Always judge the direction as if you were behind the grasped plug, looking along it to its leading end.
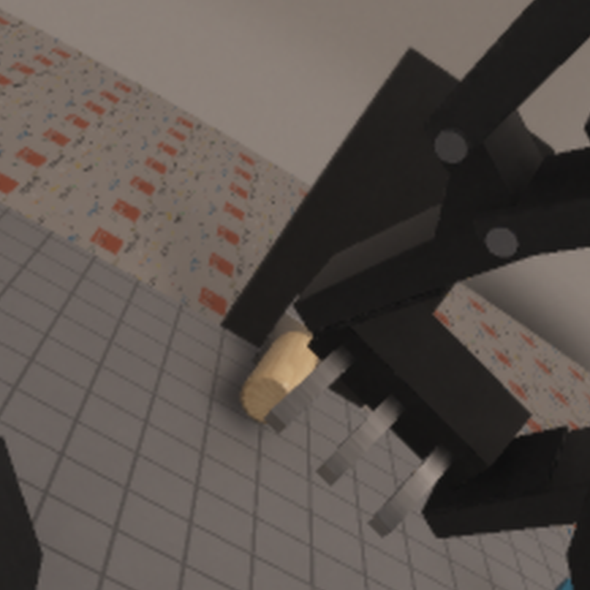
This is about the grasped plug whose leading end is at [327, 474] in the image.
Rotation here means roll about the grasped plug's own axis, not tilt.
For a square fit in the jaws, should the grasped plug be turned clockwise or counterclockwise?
Counterclockwise
